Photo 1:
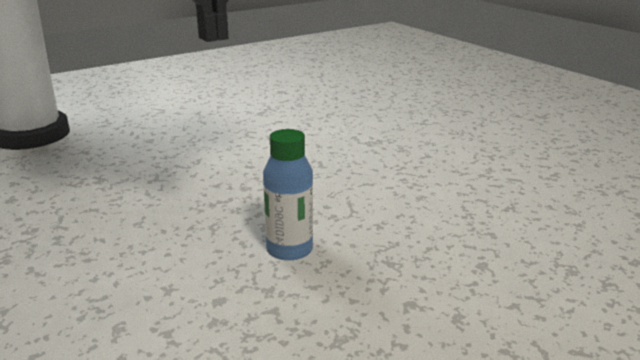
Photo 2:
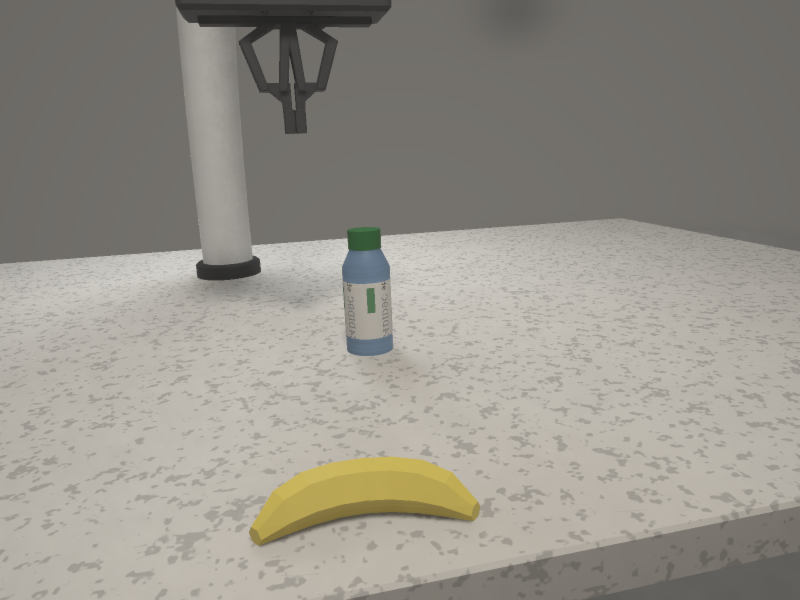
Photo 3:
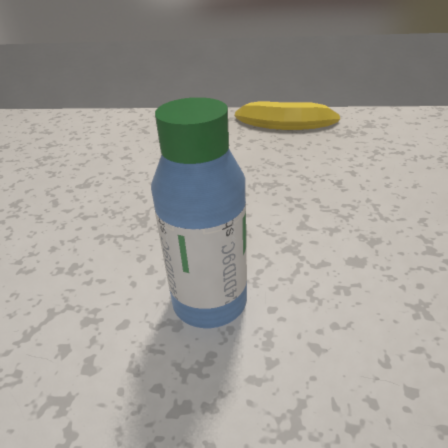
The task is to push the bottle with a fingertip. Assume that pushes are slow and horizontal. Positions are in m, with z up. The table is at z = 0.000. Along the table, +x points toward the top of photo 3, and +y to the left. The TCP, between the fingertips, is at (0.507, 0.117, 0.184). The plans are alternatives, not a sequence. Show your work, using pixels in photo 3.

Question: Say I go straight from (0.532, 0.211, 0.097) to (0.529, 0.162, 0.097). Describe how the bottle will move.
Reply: Center of mass: (203, 230)
Path: (77, 132) to (199, 130)
The push is 0.097 m up, and the edge of the base is 0.020 m past the center of mass.
Tipping takes table friction over about 0.2, and most tables have more.
Answer: It starts to tip over.

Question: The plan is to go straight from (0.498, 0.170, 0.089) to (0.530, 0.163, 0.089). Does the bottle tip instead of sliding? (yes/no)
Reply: Center of mass: (203, 230)
Path: (173, 190) to (197, 148)
The push is 0.089 m up, and the edge of the base is 0.020 m past the center of mass.
Tipping takes table friction over about 0.2, and most tables have more.
Answer: yes
